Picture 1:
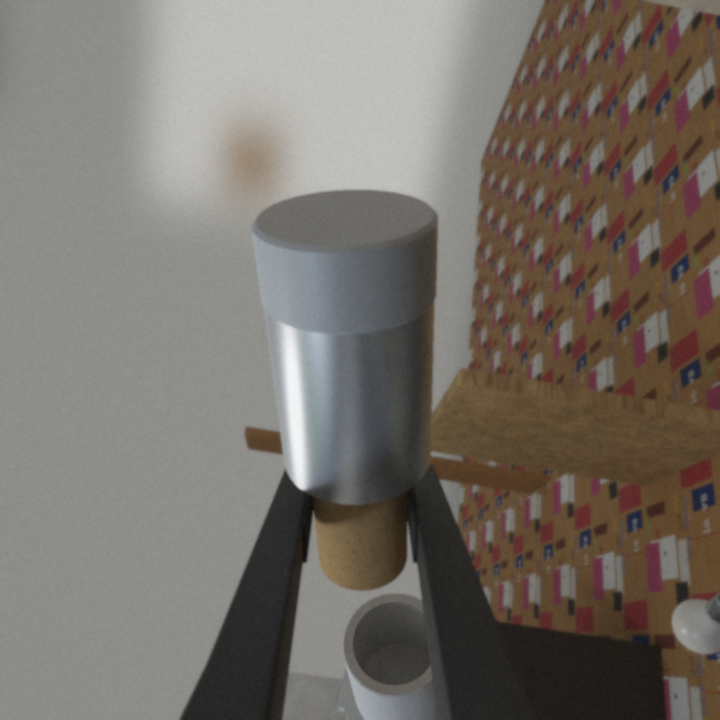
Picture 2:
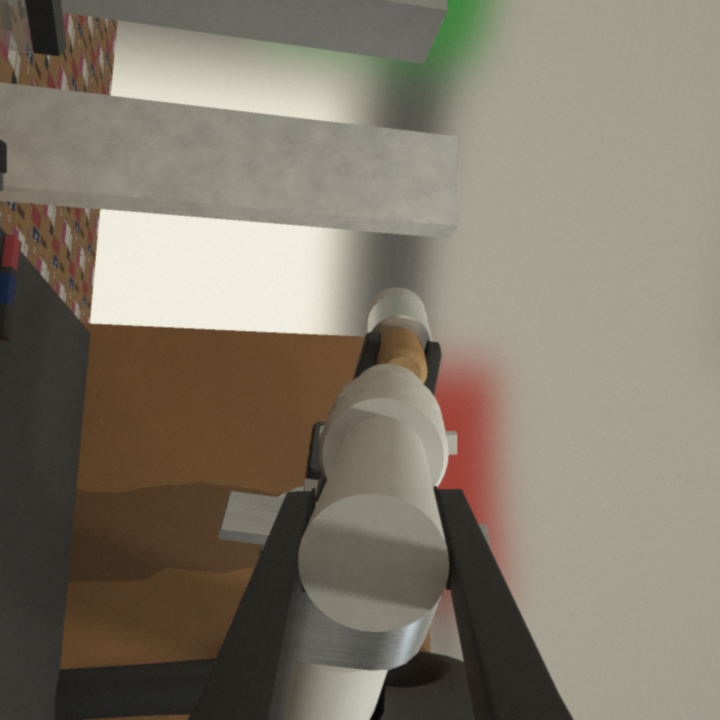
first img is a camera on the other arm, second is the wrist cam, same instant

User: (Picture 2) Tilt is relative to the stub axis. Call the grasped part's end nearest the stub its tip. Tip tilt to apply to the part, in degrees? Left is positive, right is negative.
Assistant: +2°

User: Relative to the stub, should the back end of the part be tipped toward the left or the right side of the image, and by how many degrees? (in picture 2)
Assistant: Toward the right side, 2 degrees

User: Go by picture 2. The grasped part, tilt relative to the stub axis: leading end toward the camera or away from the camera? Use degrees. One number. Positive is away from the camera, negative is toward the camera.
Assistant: 10

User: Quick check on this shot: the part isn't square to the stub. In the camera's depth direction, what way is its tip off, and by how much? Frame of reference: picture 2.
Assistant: Away from the camera, 10°

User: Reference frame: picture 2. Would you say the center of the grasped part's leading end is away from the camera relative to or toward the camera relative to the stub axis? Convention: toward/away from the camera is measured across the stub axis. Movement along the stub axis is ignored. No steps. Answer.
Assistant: Toward

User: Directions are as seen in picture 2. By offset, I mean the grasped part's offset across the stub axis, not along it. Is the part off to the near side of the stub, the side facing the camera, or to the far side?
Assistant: near
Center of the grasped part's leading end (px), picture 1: (394, 641)
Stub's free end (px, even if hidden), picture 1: (363, 561)
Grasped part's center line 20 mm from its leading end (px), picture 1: (400, 683)
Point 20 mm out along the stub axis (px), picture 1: (367, 630)
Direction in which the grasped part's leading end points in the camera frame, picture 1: [-0.11, -0.76, -0.64]
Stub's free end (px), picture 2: (402, 374)
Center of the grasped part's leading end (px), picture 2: (387, 401)
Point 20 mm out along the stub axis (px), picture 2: (405, 400)
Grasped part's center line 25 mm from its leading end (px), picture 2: (385, 429)
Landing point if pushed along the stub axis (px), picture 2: (386, 367)
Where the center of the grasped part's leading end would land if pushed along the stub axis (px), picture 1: (392, 554)

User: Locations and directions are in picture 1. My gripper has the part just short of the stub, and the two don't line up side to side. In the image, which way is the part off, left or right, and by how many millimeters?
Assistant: Right, 5.4 mm
